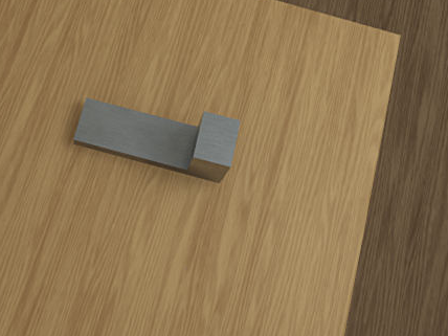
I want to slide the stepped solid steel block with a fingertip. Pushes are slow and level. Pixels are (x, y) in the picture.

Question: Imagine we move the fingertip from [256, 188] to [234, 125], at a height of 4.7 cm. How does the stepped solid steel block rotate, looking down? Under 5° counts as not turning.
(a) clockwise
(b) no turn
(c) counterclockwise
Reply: c

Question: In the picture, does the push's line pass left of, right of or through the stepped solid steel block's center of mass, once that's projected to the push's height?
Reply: Right of it

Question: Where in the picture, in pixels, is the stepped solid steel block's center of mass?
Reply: [175, 142]
